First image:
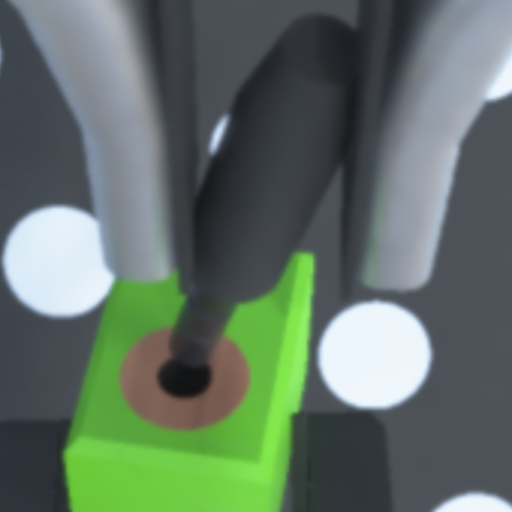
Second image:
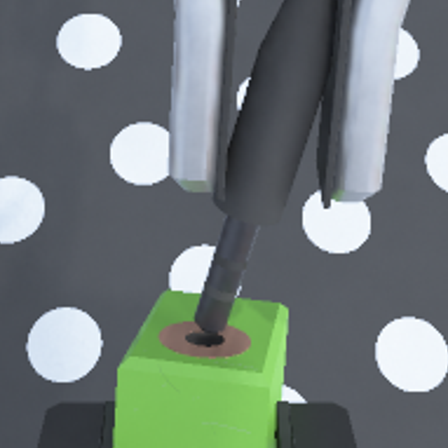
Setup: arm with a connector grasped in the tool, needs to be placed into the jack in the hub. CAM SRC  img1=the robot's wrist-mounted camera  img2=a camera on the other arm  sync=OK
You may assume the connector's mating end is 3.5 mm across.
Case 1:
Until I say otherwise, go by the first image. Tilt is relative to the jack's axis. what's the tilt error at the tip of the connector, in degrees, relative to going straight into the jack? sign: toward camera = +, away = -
-11°
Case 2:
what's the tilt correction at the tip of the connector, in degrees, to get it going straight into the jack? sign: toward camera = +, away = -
+11°
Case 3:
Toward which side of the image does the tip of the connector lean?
Left
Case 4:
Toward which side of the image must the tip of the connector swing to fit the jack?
Right
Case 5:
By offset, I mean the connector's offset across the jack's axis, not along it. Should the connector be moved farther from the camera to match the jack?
No
